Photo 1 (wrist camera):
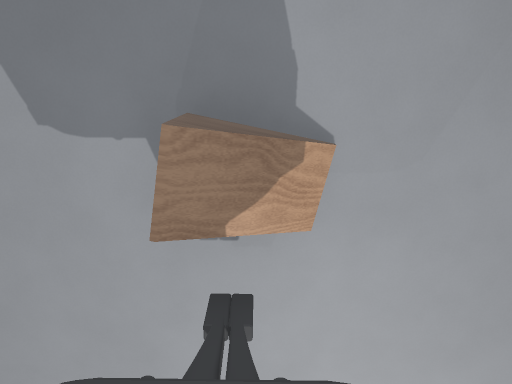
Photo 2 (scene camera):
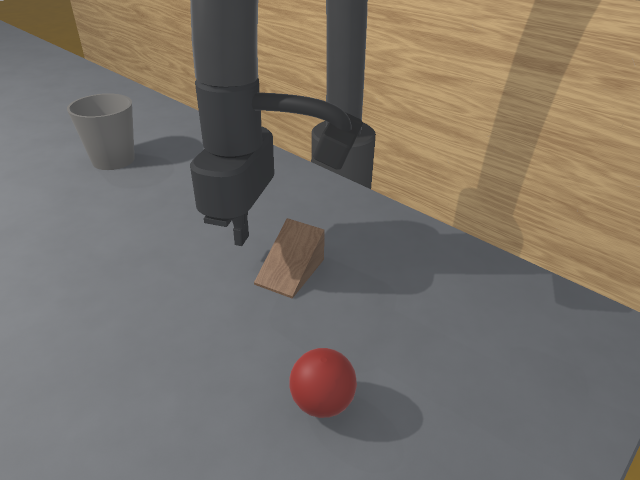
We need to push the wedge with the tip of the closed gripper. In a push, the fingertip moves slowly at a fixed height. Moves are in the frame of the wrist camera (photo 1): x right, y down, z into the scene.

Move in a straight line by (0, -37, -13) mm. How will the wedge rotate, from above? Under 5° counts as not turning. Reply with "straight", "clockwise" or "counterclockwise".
straight

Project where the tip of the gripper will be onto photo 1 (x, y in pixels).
(230, 220)

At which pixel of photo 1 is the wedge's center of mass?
(230, 178)

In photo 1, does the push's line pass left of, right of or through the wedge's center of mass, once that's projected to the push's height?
Through it
